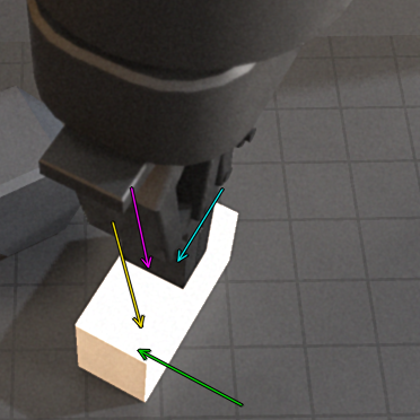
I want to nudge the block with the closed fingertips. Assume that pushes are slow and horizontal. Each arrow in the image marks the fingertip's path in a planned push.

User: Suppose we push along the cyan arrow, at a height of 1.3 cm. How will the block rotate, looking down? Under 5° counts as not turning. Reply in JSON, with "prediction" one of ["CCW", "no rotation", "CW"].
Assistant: {"prediction": "no rotation"}
